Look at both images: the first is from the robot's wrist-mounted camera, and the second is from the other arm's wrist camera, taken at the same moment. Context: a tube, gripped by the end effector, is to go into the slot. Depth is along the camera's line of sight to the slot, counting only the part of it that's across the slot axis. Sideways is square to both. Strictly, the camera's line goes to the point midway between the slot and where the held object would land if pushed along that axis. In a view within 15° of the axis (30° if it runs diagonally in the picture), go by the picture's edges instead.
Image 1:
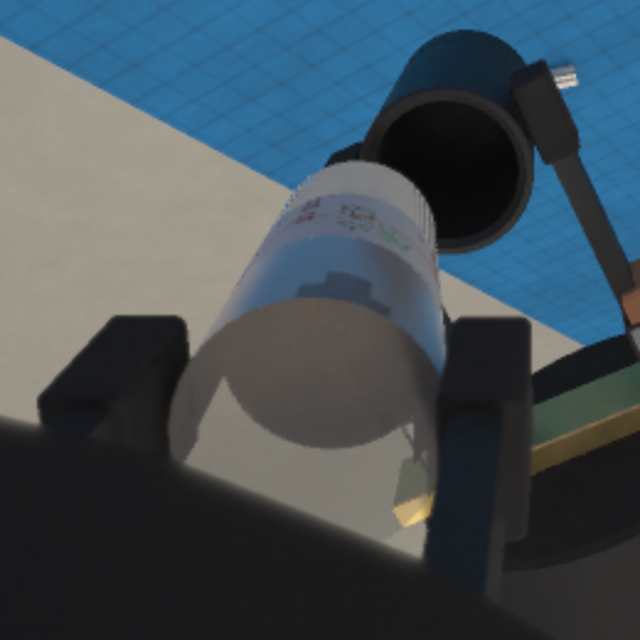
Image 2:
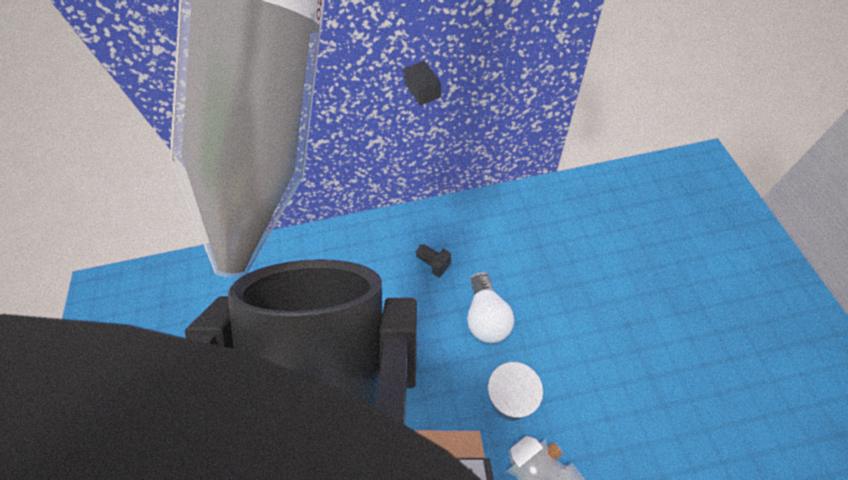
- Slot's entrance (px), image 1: (446, 173)
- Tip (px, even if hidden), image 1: (363, 211)
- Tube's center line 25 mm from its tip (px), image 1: (357, 240)
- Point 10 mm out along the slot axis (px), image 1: (441, 189)
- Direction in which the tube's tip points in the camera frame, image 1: [-0.12, -0.16, 0.98]
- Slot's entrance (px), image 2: (307, 282)
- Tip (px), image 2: (231, 272)
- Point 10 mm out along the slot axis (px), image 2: (305, 238)
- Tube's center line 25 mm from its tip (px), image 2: (241, 159)
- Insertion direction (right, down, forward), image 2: [-0.02, 0.96, 0.28]
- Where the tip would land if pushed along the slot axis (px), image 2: (231, 280)
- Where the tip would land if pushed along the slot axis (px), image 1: (365, 207)
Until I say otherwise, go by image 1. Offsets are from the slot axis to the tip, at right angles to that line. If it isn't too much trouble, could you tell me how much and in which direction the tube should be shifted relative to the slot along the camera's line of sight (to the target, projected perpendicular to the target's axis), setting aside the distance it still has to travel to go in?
12.0 mm toward the camera
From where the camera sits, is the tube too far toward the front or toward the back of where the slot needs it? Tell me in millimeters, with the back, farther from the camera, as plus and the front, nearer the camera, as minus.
+12.0 mm
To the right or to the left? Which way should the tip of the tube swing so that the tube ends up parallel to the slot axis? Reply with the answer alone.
Right
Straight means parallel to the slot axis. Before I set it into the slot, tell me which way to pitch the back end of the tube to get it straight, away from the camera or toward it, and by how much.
Away from the camera by 9.4°
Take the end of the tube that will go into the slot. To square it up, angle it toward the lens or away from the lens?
Toward the lens
